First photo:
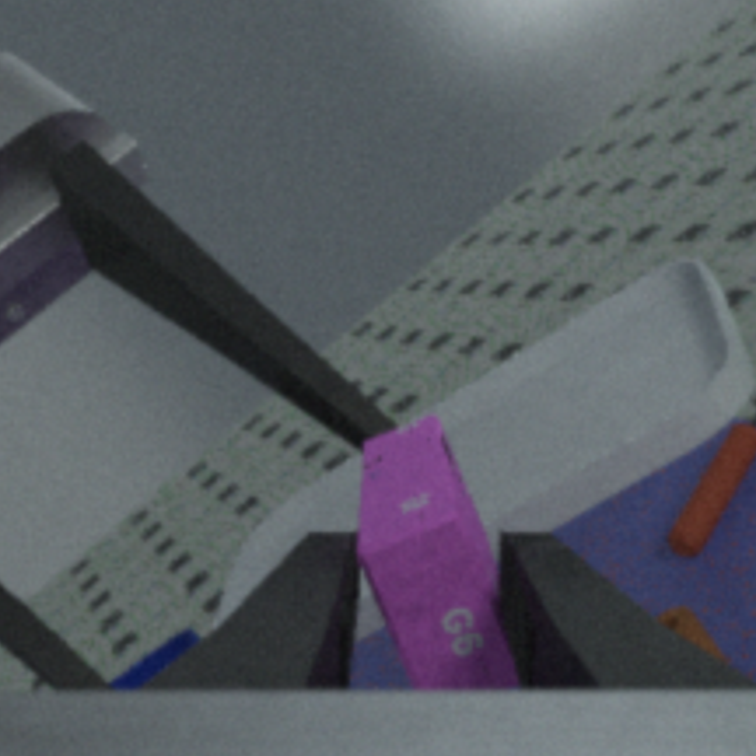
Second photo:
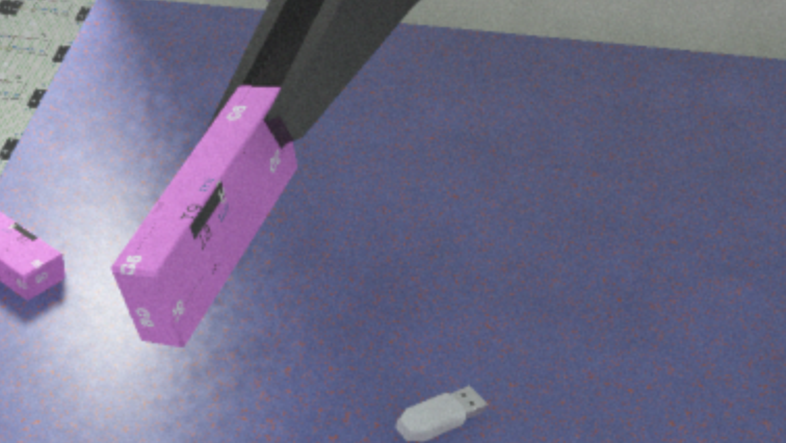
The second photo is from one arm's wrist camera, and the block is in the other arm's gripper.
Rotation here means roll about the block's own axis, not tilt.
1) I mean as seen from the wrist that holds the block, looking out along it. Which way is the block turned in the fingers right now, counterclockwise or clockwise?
counterclockwise
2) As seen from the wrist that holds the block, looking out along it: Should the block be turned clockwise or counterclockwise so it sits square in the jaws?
clockwise
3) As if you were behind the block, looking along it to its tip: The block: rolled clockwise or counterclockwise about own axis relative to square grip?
counterclockwise
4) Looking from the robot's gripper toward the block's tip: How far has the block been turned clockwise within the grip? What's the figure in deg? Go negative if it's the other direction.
-22
